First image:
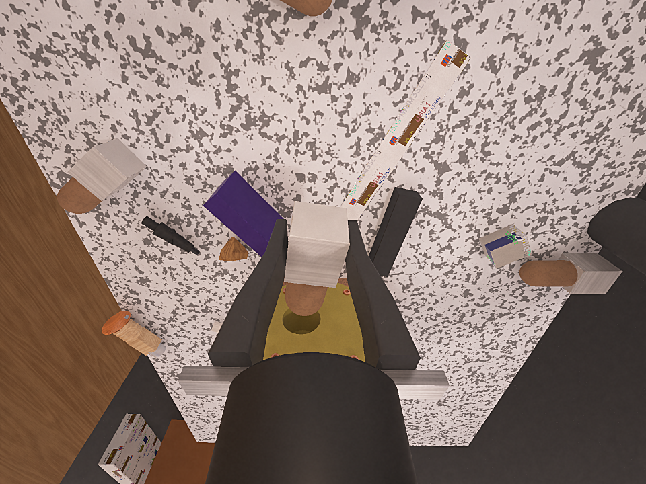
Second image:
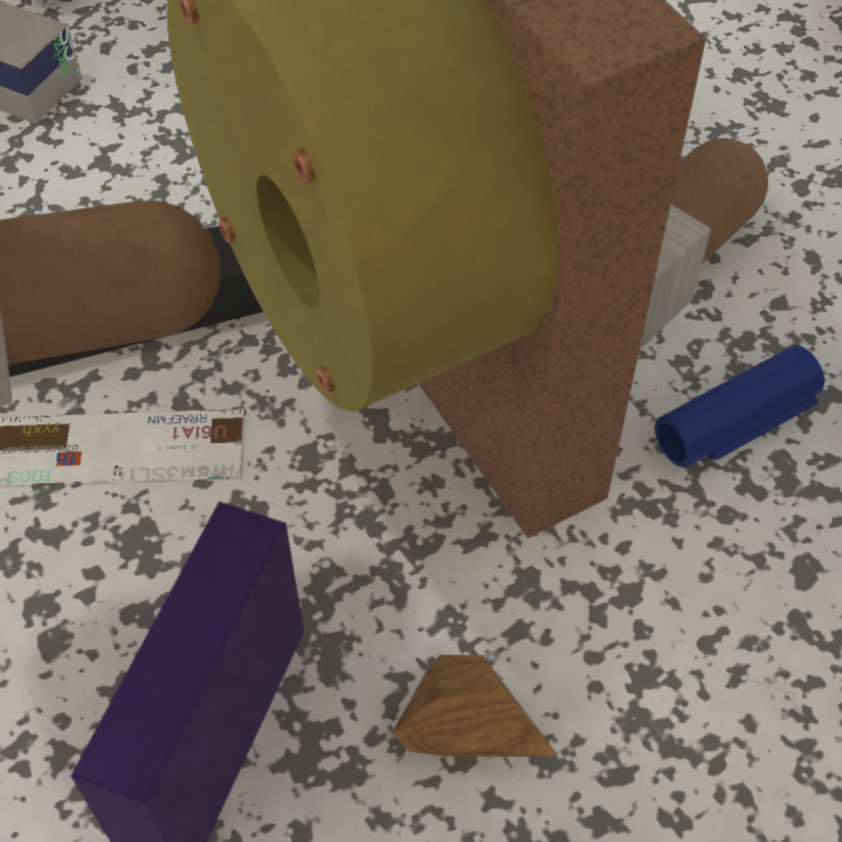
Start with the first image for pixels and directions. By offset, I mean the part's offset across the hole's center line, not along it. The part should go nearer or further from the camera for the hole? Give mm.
Further, 2 mm.
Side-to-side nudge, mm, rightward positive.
-1 mm
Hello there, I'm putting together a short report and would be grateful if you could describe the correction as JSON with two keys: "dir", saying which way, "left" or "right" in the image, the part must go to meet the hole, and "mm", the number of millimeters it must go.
{"dir": "left", "mm": 1}
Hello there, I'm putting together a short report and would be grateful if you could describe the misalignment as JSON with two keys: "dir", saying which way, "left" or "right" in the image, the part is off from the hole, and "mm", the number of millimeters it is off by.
{"dir": "right", "mm": 1}
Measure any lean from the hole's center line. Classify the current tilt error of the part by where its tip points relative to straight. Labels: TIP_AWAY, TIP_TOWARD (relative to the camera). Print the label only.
TIP_AWAY
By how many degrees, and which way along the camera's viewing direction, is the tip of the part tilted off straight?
10° away from the camera
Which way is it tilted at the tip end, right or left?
left
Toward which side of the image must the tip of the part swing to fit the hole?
Right
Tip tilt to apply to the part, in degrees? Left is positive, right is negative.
-7°
